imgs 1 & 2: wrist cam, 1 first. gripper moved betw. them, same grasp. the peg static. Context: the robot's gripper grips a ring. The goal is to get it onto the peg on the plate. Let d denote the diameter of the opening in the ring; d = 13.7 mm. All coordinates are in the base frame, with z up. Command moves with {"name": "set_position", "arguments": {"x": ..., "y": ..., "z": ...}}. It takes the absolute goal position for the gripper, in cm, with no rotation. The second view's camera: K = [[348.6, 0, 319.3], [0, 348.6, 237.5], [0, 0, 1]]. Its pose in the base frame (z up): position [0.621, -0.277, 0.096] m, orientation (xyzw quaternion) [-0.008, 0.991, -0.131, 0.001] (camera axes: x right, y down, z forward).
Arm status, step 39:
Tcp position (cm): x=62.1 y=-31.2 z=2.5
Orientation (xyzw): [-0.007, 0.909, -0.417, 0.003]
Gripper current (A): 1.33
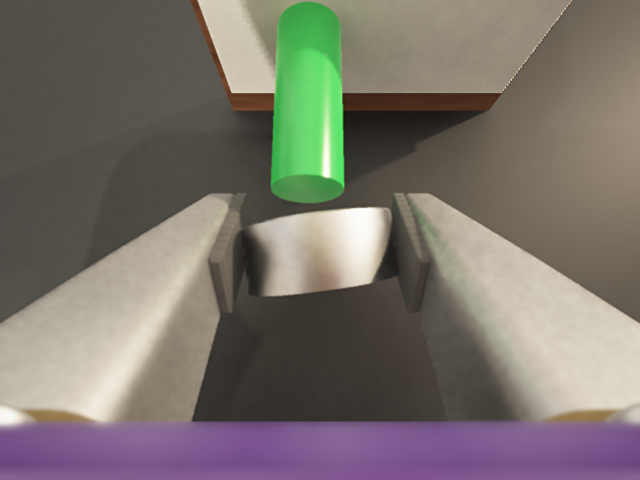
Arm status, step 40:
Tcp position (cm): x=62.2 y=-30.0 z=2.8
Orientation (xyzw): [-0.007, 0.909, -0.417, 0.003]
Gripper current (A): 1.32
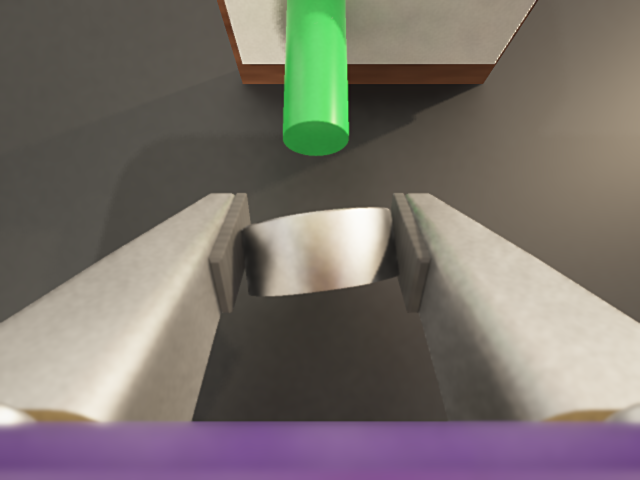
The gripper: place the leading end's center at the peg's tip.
{"name": "set_position", "arguments": {"x": 62.2, "y": -31.7, "z": 2.9}}
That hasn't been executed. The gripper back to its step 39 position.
{"name": "set_position", "arguments": {"x": 62.1, "y": -31.2, "z": 2.5}}
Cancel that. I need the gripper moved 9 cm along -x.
{"name": "set_position", "arguments": {"x": 53.2, "y": -30.0, "z": 2.8}}
